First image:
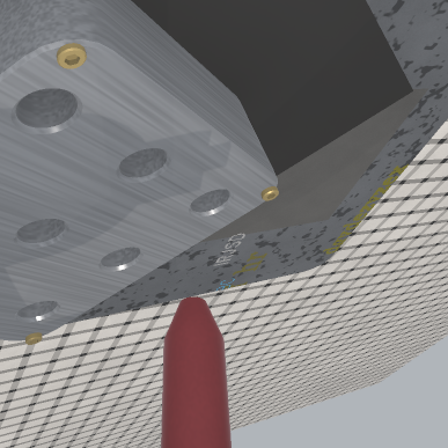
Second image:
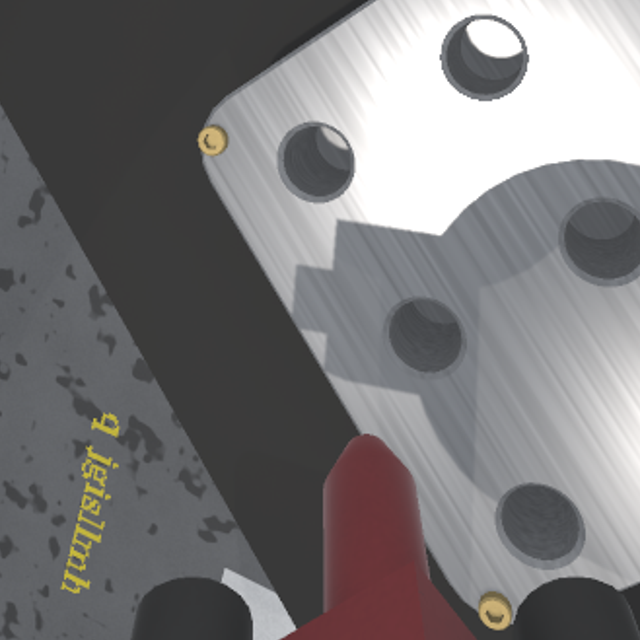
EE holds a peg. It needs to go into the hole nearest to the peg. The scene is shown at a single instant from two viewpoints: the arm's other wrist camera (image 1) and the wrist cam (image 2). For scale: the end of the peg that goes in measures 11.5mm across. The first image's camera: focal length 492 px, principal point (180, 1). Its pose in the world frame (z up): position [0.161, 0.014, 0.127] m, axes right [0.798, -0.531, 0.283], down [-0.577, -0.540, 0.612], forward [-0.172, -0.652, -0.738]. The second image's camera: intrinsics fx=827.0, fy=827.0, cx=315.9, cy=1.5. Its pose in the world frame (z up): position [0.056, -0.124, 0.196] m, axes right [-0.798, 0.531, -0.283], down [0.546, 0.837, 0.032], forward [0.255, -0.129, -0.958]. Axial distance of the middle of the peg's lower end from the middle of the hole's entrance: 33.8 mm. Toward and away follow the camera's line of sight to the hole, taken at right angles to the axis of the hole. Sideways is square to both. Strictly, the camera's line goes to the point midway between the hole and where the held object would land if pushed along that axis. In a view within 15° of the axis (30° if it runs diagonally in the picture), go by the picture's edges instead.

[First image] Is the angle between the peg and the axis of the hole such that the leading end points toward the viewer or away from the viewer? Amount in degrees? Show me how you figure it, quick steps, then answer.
If it were straight, the peg would be seen about 72° from end-on
It's seen about 62° from end-on
Its tail end leans 72 - 62 = 10° toward the viewer, so its leading end points away from the viewer
Final answer: away, 10°
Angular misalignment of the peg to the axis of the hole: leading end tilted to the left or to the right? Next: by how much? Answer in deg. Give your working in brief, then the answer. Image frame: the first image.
Leading end at (193, 304)
20 mm back along its center line: (195, 428)
If it were straight, that would be at (228, 428)
The difference has a component of 31.5 px to the left
At about 6.02 px/mm, that's 31.5 / 6.02 = 5.2 mm
Its tail end leans asin(5.2 / 20) = 15° that way, so its leading end points to the right
Final answer: right, 15°
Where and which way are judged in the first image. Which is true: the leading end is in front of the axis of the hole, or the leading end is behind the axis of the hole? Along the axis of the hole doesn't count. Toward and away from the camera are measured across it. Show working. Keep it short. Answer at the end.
The first image: leading end at (193, 304), hole at (144, 166)
The second image: leading end at (366, 452), hole at (423, 338)
Let g be the gap along the axis, d the offset away from the first image's camera, and s the offset to the right in the first image
s ≈ 2.3 mm
In the first image it looks 28.4 mm out along the axis: 0.85 g + 0.52 d - 0.01 s = 28.4
In the second image it looks 16.0 mm out along the axis: 0.43 g - 0.82 d + 0.39 s = 16.0
Solving: g = 33.8 mm, d = -0.7 mm
Final answer: in front
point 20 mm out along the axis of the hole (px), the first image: (164, 243)
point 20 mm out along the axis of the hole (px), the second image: (402, 396)
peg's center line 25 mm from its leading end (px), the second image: (381, 630)
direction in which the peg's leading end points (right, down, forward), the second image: [0.00, -0.19, 0.98]
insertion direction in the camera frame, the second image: [0.28, -0.03, 0.96]
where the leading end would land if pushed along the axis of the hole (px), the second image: (411, 342)
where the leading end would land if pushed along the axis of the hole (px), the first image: (152, 161)
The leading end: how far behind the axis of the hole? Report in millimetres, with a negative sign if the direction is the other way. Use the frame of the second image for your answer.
1.7
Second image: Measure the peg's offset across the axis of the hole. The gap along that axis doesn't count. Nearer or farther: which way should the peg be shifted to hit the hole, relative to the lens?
Nearer
